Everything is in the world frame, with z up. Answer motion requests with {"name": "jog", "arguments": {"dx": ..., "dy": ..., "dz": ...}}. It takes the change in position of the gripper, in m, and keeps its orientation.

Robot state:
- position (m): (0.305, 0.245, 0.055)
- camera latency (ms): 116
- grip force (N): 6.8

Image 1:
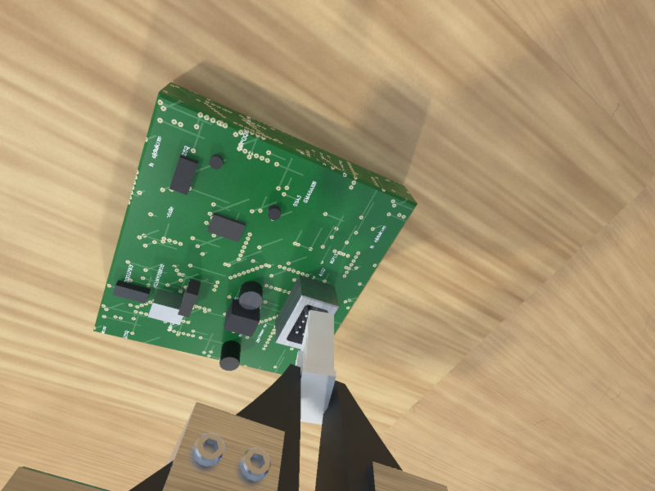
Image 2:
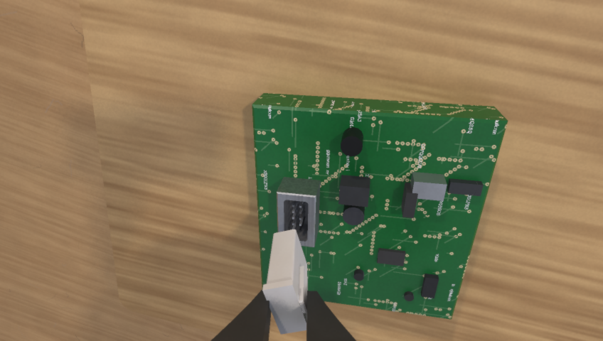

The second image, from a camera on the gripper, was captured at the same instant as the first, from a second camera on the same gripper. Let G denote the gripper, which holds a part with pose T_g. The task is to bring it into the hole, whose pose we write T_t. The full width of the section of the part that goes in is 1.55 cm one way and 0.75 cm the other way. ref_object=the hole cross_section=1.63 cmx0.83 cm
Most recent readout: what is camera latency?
116 ms
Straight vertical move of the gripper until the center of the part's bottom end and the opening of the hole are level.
{"name": "jog", "arguments": {"dx": 0.000, "dy": 0.000, "dz": -0.008}}
